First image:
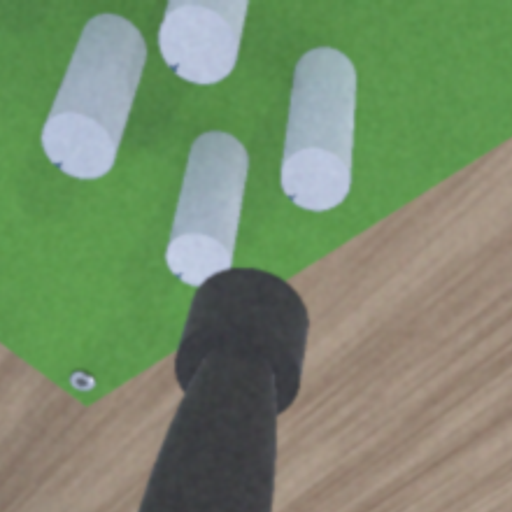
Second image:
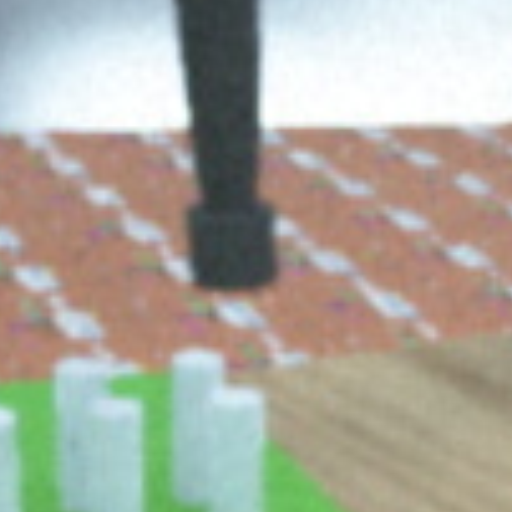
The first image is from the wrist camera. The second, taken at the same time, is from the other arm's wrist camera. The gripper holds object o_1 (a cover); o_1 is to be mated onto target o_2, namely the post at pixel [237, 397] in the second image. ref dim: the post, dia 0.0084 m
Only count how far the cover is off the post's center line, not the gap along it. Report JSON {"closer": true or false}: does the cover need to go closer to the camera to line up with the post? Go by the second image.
{"closer": true}

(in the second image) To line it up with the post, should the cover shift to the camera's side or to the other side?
the camera's side

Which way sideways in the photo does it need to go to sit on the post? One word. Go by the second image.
right

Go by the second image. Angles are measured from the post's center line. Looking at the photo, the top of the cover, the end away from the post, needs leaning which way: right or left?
right
